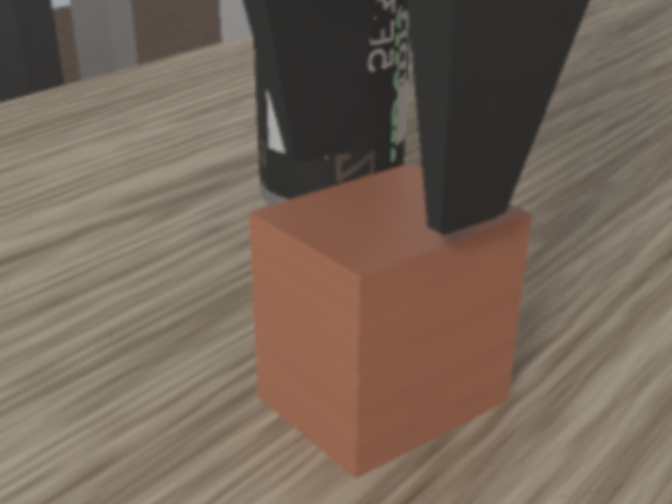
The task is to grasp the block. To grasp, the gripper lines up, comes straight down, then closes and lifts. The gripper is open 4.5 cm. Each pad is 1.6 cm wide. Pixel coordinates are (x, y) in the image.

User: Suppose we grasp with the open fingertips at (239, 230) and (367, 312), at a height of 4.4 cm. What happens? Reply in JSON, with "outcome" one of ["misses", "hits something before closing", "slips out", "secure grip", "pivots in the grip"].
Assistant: {"outcome": "secure grip"}
